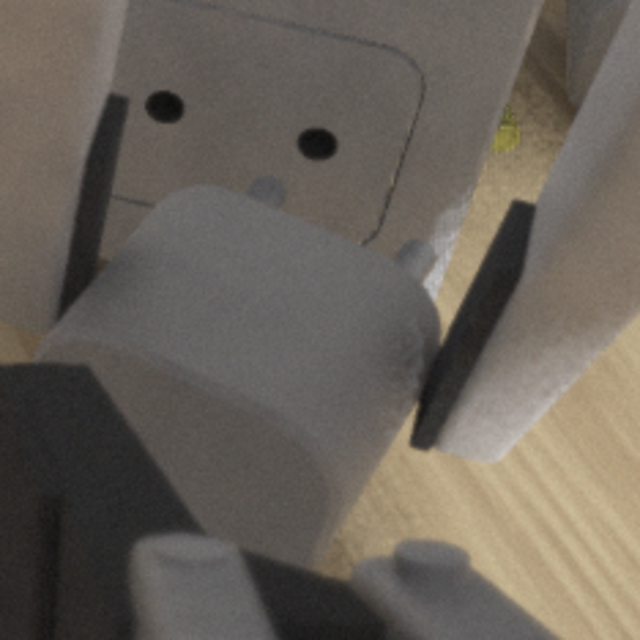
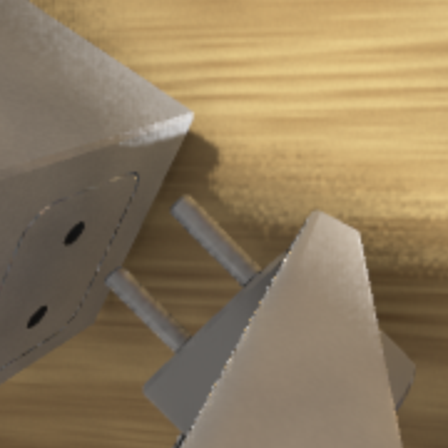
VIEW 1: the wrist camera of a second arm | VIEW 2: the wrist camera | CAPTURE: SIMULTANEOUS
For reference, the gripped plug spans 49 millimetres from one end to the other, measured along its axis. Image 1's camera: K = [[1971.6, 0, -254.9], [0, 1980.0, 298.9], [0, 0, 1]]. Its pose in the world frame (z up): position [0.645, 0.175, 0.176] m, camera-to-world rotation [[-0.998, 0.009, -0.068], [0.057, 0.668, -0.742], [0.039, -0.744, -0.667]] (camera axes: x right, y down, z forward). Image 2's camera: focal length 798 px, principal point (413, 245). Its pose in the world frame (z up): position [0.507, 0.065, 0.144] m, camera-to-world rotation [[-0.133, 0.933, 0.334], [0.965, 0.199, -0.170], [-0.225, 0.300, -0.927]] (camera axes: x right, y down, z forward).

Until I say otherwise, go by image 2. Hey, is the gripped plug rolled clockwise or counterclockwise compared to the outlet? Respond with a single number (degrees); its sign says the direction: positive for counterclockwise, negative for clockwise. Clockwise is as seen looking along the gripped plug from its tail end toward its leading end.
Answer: -1

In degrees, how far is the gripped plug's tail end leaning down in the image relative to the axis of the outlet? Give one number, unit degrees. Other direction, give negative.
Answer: 11

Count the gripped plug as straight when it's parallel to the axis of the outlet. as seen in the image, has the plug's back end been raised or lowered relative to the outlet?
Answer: it's been lowered.

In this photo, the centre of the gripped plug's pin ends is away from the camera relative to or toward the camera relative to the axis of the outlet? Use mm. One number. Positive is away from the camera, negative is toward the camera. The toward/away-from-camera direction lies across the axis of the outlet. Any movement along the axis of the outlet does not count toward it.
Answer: -6.3

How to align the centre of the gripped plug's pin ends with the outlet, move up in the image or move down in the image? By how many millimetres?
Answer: down, 13.6 mm

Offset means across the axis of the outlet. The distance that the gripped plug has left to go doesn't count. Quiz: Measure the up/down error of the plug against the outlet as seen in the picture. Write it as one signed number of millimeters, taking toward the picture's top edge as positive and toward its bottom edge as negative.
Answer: +13.6 mm

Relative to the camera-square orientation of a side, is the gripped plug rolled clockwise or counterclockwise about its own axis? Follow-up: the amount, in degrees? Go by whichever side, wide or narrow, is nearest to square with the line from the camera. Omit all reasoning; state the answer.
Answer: counterclockwise, 33 degrees

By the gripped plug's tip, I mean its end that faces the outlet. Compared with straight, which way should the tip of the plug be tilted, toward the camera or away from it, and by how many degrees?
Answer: Away from the camera, 9°
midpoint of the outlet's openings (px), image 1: (240, 125)
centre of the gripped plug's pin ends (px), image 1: (344, 220)
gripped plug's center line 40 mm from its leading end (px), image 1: (204, 414)
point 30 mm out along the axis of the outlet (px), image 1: (195, 272)
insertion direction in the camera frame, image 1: [0.35, -0.62, 0.71]
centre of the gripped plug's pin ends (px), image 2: (144, 238)
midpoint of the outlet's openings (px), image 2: (55, 276)
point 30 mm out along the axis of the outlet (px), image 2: (197, 373)
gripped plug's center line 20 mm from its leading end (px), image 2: (227, 322)
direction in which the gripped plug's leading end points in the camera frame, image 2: [-0.69, -0.72, -0.08]
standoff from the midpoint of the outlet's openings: 10.1 mm
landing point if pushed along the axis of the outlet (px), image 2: (95, 205)
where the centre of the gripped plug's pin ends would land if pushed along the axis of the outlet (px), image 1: (355, 171)

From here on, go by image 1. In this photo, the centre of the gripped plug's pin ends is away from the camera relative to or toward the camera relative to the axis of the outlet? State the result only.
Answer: away

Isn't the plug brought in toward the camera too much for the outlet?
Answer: No
